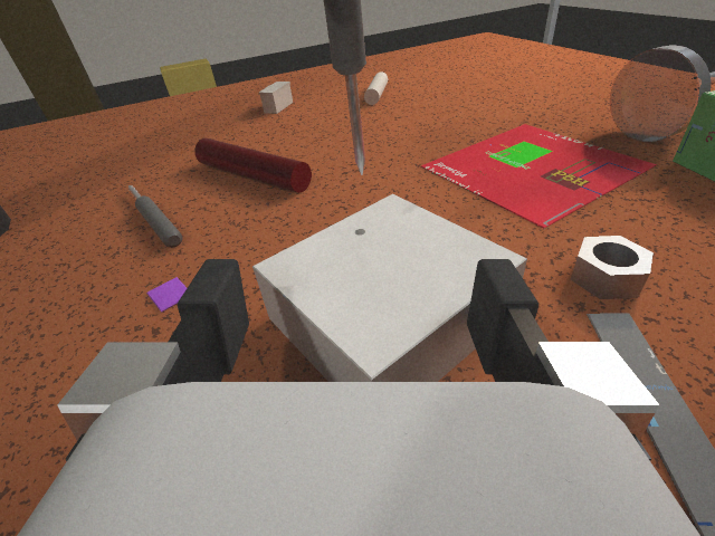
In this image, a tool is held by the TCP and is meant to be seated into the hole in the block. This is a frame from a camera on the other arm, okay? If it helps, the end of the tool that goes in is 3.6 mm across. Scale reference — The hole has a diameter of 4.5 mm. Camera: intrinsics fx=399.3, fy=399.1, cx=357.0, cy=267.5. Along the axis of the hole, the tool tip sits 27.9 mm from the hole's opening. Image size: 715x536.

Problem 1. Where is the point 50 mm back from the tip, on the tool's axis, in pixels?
(343, 12)
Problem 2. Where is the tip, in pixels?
(361, 174)
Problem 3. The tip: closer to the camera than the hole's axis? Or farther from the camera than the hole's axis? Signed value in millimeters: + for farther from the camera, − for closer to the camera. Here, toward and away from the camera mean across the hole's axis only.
-5
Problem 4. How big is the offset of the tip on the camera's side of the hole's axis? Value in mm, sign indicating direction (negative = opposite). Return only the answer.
5
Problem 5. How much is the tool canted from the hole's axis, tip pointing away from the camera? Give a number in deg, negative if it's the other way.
-1.8
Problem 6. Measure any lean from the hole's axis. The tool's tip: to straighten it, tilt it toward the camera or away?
Away, by 1.8°.
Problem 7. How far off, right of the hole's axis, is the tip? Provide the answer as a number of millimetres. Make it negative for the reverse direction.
3
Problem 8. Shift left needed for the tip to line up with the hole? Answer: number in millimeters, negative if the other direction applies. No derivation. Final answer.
3
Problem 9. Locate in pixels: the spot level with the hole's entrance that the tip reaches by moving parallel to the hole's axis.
(367, 237)
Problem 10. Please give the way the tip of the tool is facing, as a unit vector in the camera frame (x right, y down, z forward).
[0.11, 0.78, 0.61]
